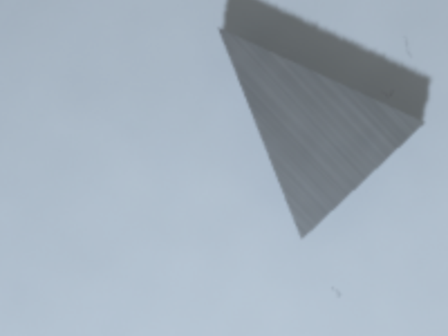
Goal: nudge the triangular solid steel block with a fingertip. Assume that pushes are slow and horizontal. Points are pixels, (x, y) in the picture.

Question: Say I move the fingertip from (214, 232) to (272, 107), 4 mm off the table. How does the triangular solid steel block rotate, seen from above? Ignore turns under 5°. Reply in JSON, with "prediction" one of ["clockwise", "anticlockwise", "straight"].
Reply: {"prediction": "clockwise"}
